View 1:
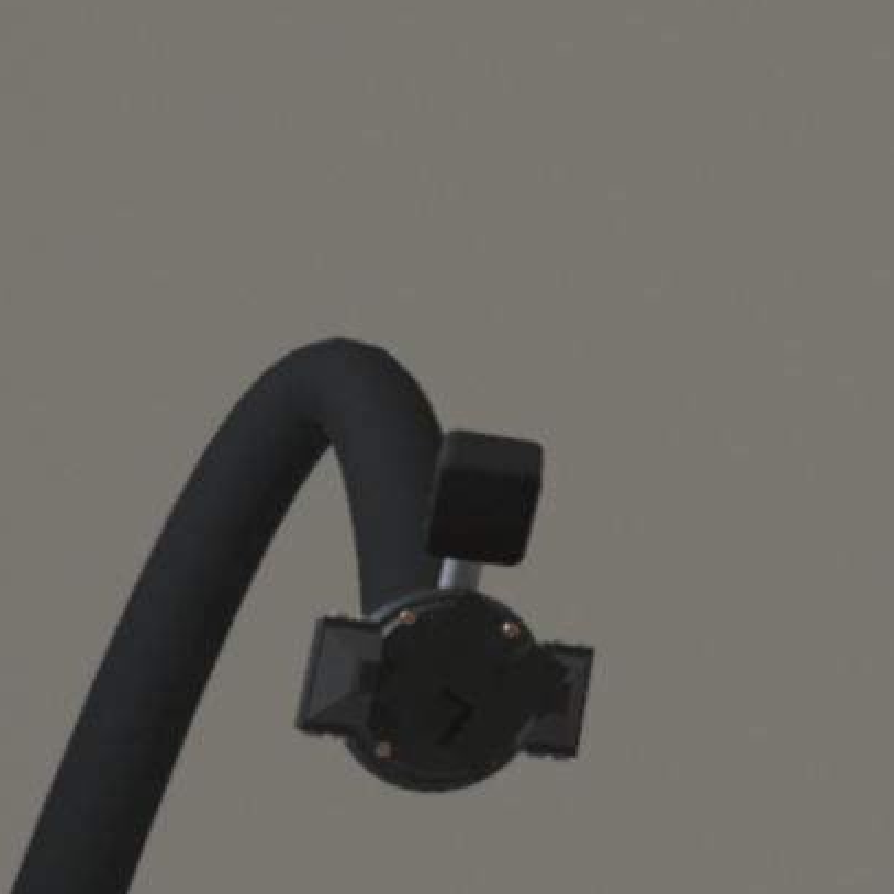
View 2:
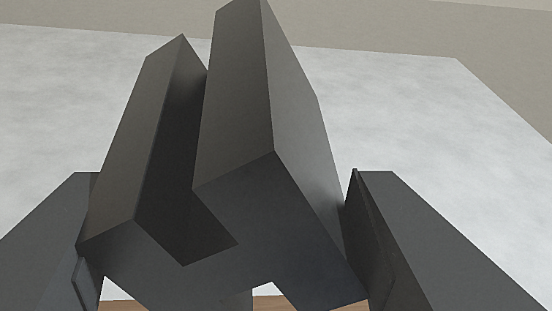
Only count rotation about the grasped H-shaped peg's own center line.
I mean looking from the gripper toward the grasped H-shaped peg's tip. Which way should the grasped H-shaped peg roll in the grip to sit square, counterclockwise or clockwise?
Clockwise
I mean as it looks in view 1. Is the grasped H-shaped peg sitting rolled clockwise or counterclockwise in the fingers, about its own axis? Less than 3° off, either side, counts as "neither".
Clockwise
